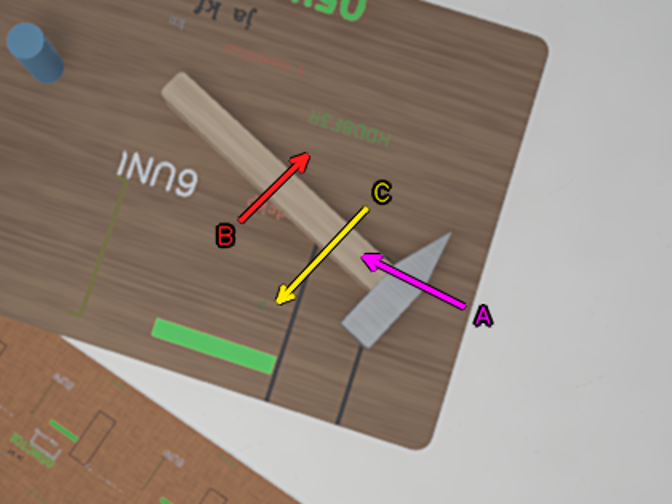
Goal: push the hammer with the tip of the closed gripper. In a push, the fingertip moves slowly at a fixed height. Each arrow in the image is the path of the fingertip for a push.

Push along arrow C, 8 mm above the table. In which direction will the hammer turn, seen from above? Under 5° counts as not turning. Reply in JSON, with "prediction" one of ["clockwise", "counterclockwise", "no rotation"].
{"prediction": "counterclockwise"}
